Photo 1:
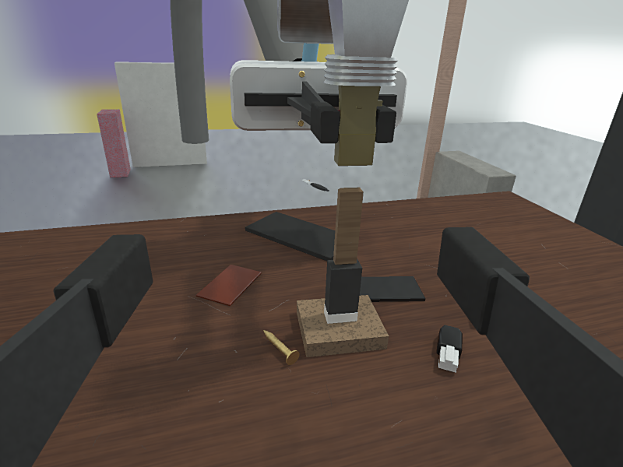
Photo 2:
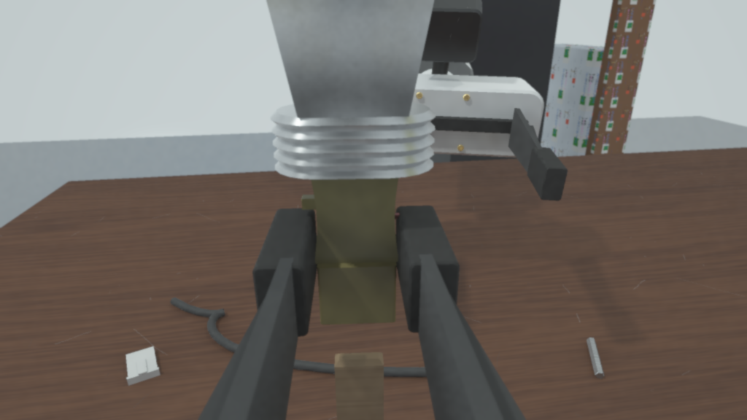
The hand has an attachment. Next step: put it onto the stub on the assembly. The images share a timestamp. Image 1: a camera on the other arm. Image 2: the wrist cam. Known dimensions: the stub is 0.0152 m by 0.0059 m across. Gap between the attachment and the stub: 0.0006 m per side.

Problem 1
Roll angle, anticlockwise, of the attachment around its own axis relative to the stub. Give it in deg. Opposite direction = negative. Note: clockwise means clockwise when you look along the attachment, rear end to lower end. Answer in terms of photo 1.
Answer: 0.0
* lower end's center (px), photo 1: [352, 162]
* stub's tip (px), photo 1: [350, 188]
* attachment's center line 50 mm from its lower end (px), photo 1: [360, 75]
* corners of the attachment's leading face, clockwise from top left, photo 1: [333, 160], [366, 159], [372, 165], [338, 166]
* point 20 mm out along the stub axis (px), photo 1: [353, 157]
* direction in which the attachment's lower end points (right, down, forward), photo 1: [-0.03, 0.89, 0.45]
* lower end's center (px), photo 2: [357, 311]
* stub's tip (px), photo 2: [358, 356]
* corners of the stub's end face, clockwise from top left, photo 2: [339, 353], [378, 352], [378, 358], [339, 359]
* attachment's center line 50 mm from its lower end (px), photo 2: [354, 147]
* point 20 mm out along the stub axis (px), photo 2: [357, 301]
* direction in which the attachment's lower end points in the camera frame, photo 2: [0.01, 0.92, 0.38]
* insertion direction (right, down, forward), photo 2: [0.01, 0.92, 0.38]
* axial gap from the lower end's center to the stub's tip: 17 mm
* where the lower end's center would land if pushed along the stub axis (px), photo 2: [358, 356]
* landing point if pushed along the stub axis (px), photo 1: [350, 188]
